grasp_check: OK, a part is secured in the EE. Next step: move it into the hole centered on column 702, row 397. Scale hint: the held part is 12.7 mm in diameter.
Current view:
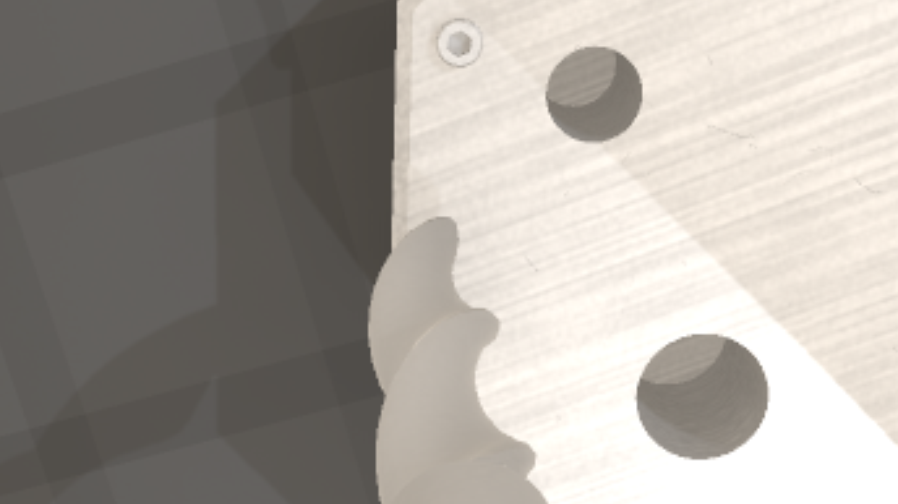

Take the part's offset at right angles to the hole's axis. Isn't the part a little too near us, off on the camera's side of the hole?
Yes

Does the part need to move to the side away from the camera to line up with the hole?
Yes

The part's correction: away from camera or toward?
Away from the camera.

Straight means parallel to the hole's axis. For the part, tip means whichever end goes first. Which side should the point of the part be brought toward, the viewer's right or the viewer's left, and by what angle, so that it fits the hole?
The viewer's right, 2°

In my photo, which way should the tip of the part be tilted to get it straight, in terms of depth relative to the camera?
Away from the camera

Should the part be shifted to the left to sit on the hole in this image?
No

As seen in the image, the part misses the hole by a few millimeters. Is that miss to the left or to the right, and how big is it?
To the left, 25.8 mm
